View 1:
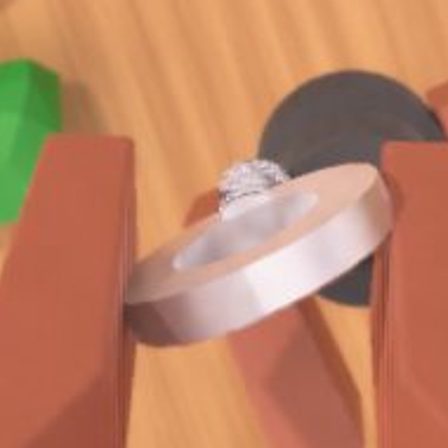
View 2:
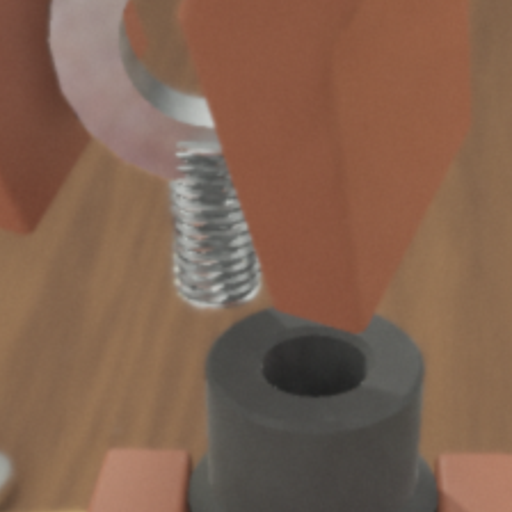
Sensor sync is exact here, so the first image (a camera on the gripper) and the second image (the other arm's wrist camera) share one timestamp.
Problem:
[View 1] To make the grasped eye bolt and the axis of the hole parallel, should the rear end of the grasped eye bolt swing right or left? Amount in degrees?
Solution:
0.0°

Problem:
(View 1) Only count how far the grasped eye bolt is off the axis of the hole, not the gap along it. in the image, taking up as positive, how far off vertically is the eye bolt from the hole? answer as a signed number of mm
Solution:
+2.6 mm

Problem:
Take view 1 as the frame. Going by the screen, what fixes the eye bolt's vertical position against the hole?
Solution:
Bring it lower

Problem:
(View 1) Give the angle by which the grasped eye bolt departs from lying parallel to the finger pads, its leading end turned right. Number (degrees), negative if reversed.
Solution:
0.0

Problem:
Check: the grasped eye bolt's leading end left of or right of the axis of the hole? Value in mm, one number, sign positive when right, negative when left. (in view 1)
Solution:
-8.6

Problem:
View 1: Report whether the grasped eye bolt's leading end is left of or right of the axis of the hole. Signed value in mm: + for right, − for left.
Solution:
-8.6
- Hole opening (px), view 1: [365, 221]
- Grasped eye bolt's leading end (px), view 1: [257, 194]
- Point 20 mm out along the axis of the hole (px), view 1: [381, 289]
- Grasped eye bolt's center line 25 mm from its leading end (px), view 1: [255, 279]
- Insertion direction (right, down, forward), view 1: [-0.01, -0.24, 0.97]
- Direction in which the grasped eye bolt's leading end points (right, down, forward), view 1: [-0.01, -0.24, 0.97]
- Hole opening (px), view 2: [314, 360]
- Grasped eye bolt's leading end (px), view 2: [218, 287]
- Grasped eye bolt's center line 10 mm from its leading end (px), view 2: [213, 156]
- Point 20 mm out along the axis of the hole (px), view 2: [318, 82]
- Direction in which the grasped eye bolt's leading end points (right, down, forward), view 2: [0.00, 0.74, 0.67]
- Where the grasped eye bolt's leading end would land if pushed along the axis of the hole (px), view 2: [218, 307]
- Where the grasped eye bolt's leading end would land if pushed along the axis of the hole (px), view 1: [257, 189]
